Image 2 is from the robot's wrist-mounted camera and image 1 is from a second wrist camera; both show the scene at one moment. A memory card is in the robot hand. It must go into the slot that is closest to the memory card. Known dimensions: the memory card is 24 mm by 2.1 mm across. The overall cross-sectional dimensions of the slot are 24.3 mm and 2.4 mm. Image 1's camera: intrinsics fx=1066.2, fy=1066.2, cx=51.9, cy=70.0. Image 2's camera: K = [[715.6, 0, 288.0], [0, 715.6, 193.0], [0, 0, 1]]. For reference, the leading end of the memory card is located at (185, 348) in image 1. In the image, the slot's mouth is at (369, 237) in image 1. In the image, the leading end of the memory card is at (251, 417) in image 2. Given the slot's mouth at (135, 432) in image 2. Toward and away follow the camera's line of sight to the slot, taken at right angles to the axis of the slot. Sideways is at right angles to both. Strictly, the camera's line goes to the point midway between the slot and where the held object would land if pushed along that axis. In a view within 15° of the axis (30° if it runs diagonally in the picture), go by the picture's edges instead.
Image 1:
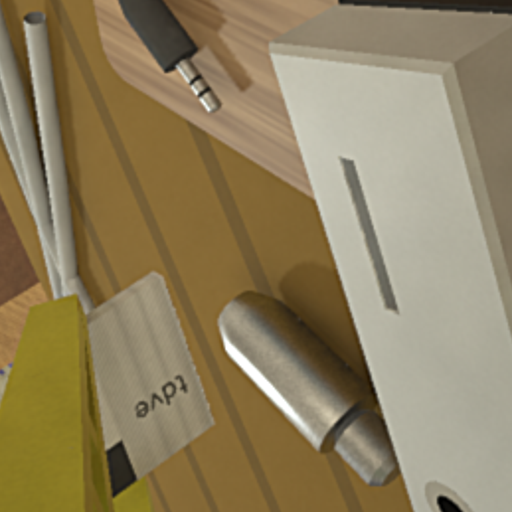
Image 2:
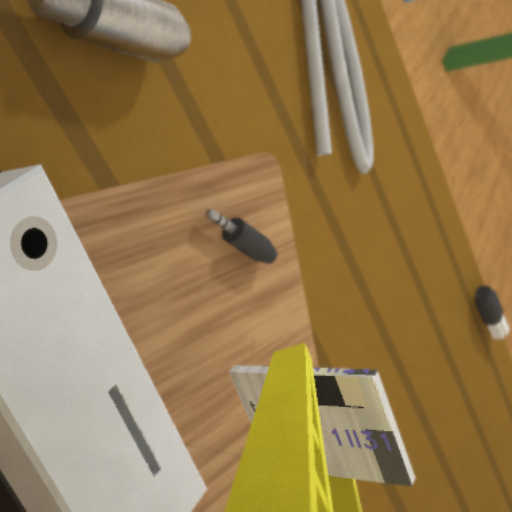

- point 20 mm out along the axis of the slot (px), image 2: (204, 440)
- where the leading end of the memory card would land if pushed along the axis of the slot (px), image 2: (147, 408)
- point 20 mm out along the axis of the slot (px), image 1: (261, 311)
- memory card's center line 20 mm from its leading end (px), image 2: (336, 424)
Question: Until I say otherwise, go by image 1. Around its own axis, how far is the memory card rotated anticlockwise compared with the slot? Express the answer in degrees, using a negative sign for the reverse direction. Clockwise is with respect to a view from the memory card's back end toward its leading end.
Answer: -2
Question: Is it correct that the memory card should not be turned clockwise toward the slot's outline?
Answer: Yes
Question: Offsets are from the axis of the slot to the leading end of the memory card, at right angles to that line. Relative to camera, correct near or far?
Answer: Near
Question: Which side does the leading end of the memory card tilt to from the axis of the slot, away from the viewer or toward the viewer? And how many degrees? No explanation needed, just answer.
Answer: 0°
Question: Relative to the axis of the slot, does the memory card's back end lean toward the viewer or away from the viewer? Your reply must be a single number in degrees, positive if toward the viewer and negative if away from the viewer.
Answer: 0
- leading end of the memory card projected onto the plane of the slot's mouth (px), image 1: (345, 239)
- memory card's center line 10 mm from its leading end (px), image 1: (125, 389)
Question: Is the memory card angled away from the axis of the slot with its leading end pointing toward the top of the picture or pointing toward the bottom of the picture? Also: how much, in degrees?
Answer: 0°
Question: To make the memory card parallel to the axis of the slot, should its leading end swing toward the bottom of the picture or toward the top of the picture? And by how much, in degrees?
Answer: 0°
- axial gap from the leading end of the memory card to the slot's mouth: 29.6 mm
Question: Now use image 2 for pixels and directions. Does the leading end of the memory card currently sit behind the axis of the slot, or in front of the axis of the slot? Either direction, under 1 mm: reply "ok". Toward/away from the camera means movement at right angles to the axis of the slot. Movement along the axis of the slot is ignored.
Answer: behind
